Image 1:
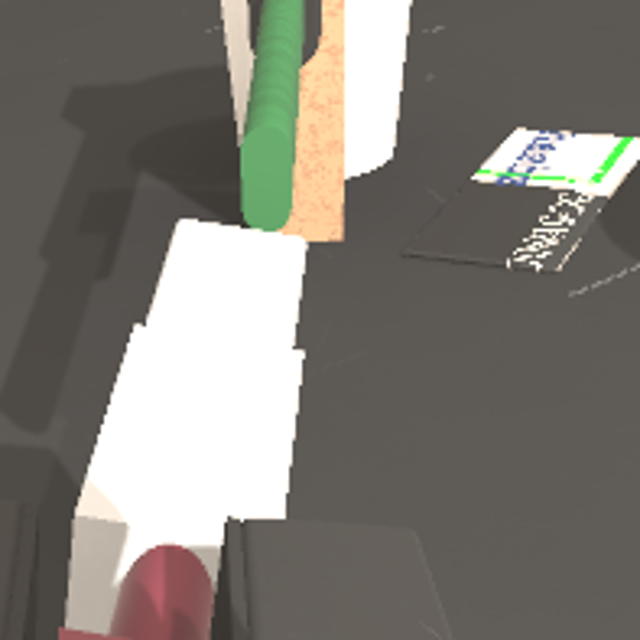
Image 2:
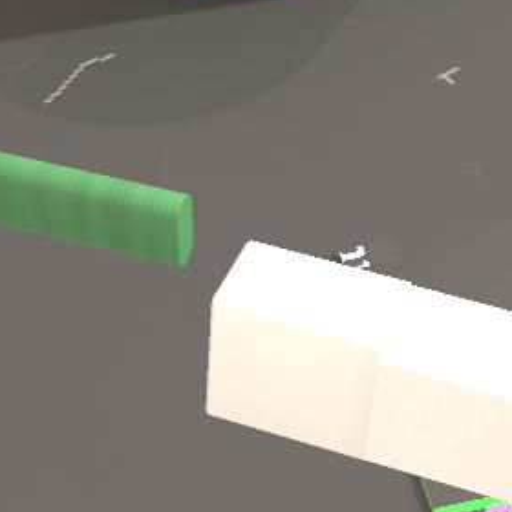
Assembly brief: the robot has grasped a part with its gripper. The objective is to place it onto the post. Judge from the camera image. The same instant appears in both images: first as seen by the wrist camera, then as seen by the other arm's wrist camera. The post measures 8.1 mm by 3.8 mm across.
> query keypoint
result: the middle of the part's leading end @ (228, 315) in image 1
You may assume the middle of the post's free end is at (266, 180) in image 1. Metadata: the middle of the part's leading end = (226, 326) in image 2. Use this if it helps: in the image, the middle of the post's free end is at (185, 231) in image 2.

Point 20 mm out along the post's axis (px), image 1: (254, 292)
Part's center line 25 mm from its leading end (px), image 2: (487, 399)
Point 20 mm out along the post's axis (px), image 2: (397, 280)
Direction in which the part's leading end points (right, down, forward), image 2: [-0.94, -0.24, 0.25]
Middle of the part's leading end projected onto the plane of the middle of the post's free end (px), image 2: (178, 315)
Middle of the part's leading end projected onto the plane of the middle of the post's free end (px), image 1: (232, 289)
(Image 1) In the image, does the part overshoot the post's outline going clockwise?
Yes.
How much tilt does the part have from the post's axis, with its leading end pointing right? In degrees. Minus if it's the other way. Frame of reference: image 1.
+2
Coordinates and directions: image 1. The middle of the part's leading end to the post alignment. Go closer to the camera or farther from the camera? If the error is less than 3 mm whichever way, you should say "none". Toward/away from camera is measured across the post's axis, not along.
Closer
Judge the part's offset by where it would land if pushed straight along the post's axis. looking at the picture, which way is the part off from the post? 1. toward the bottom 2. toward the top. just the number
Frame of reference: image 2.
1
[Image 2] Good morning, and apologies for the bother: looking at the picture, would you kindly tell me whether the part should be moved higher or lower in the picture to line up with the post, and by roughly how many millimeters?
Higher, by 7.7 mm
